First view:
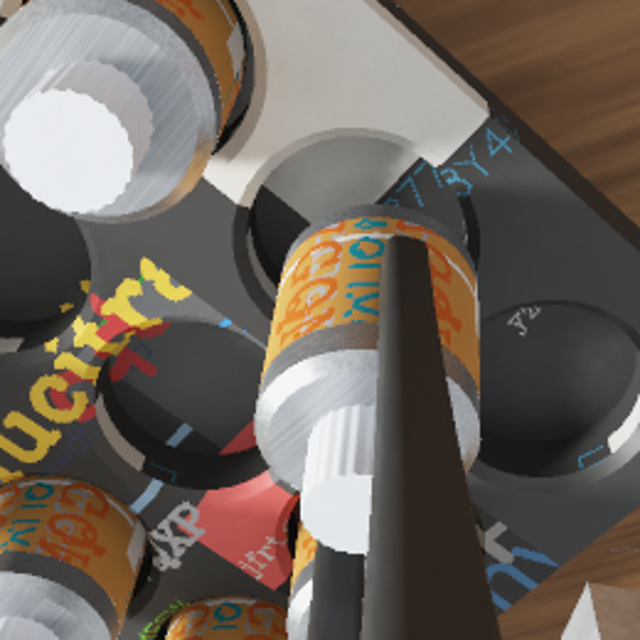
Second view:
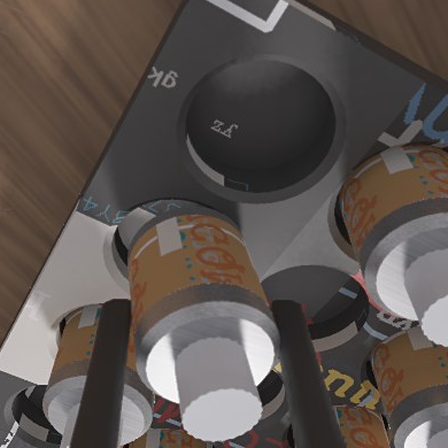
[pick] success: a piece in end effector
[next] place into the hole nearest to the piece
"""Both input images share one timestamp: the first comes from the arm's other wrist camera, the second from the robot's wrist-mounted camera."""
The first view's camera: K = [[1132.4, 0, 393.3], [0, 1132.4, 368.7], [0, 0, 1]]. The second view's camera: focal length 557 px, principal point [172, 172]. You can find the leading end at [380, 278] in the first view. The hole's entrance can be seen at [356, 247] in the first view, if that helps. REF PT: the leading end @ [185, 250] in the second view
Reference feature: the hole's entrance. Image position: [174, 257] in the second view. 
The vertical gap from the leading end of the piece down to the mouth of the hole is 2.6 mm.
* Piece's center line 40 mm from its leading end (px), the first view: [364, 466]
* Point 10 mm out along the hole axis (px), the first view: [353, 276]
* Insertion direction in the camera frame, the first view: [0.01, -0.51, 0.86]
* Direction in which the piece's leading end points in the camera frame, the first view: [0.04, -0.66, 0.75]
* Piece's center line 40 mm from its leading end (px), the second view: [214, 378]
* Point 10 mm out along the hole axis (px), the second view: [172, 283]
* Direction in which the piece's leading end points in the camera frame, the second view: [-0.12, -0.51, 0.85]
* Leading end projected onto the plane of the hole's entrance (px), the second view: [186, 244]
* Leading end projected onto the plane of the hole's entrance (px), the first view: [380, 271]

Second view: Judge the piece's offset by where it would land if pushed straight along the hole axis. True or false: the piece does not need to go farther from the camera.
False

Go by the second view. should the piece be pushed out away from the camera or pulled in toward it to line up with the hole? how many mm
pushed out away from the camera, 4.9 mm

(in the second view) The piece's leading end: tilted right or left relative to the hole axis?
Left

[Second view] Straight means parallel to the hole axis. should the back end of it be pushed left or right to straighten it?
left

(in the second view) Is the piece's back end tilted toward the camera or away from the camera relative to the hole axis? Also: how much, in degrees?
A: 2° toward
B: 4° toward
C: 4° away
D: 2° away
A

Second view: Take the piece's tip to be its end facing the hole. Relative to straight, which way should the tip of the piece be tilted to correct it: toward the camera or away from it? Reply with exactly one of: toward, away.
toward

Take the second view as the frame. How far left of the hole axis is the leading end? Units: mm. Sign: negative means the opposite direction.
-2.7

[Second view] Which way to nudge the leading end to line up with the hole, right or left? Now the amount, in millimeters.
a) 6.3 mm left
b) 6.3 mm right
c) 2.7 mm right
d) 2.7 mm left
d

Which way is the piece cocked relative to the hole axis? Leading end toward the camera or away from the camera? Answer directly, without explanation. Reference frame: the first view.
Toward

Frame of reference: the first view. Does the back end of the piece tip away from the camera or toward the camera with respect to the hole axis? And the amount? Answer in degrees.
Away, 11°
